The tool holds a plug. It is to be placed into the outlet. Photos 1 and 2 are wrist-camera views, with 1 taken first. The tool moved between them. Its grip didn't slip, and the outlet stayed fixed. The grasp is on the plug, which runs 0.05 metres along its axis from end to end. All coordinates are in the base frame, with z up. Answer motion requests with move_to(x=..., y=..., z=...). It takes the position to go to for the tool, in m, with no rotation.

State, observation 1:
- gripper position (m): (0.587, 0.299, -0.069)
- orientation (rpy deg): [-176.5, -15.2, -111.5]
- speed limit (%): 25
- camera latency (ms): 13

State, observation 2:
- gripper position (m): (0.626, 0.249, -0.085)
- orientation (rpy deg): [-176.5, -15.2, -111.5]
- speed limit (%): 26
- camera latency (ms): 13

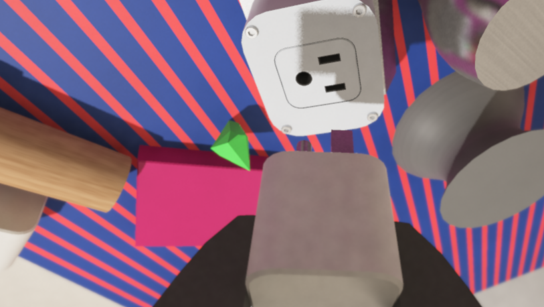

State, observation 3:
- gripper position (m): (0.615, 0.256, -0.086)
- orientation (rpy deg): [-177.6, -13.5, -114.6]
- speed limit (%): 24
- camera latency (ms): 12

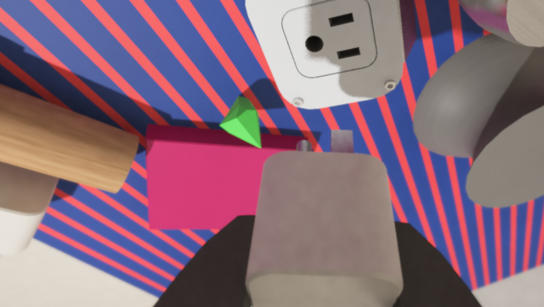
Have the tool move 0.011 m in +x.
move_to(x=0.626, y=0.256, z=-0.086)

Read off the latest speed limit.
24%
